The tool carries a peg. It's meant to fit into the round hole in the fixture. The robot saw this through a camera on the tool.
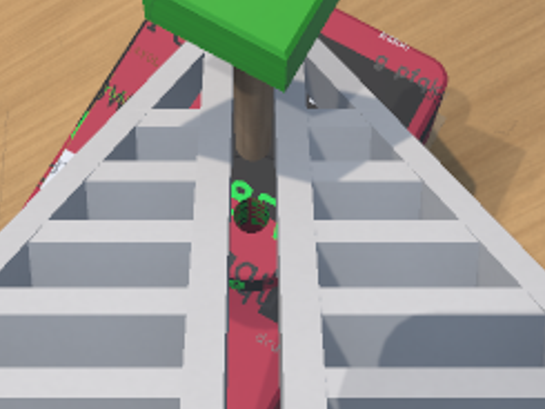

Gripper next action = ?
It's lined up and straight, so guide it straight in.
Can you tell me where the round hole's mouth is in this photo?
(251, 215)
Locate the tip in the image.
(253, 144)
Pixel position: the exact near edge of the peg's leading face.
(253, 161)
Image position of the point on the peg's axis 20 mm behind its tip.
(253, 89)
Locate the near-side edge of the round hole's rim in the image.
(251, 233)
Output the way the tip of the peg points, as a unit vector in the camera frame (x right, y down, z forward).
[0.00, 0.43, 0.90]
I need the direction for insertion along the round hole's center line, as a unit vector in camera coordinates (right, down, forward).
[0.00, 0.43, 0.90]
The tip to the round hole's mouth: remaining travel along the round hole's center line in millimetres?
34 mm
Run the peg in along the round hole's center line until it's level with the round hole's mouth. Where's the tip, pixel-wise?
(253, 215)
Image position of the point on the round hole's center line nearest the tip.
(250, 144)
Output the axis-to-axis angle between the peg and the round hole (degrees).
0
